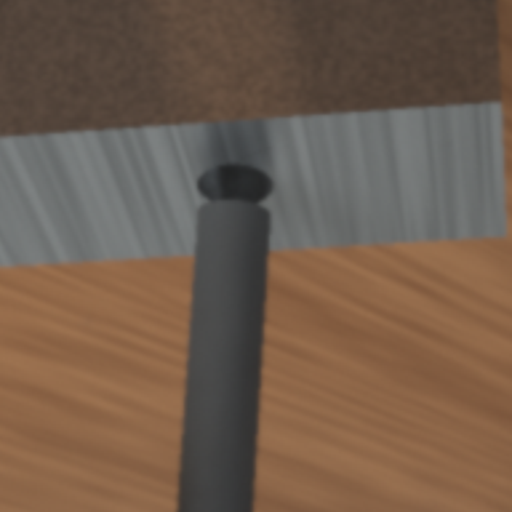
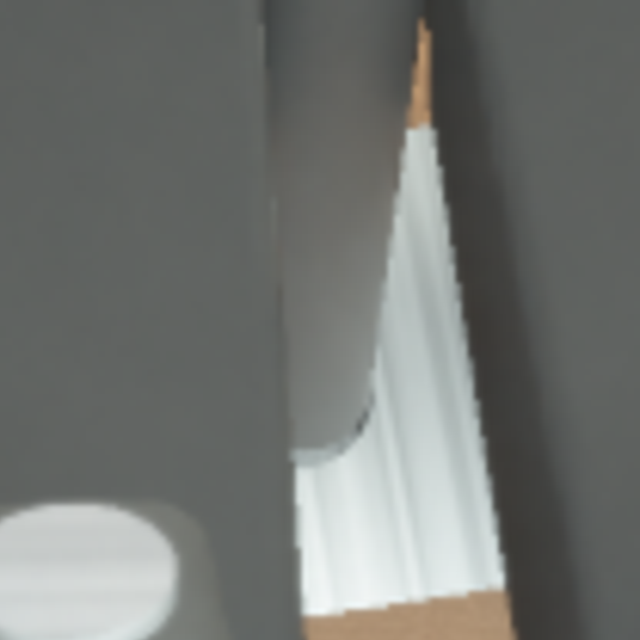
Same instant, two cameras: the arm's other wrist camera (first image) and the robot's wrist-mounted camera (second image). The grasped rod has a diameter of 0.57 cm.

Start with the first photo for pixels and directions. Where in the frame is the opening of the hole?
[235, 185]
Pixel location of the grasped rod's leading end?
[234, 213]
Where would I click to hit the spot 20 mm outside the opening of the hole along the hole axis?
[228, 415]
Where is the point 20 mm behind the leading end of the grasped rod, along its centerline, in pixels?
[218, 464]
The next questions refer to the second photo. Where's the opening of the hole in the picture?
[300, 391]
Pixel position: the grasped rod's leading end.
[301, 381]
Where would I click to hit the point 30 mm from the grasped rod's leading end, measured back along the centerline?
[338, 30]
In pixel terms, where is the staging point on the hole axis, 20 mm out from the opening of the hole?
[305, 285]
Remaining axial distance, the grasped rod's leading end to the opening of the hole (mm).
2.6 mm
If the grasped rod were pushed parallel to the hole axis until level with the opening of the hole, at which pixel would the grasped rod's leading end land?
[300, 393]
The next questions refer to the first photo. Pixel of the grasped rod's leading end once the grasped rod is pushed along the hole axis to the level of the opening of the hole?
[235, 185]
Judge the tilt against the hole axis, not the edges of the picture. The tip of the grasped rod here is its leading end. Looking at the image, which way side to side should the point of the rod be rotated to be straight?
Left
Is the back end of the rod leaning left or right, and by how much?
Left, 1.9°
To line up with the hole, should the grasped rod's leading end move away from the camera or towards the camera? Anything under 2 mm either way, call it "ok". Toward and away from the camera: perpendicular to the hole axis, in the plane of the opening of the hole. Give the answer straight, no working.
ok
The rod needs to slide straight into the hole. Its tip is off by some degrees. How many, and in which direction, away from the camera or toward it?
11.9 degrees, toward the camera.
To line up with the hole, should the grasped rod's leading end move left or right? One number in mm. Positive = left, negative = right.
0.0
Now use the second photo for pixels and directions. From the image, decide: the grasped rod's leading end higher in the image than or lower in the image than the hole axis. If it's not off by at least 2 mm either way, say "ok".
ok
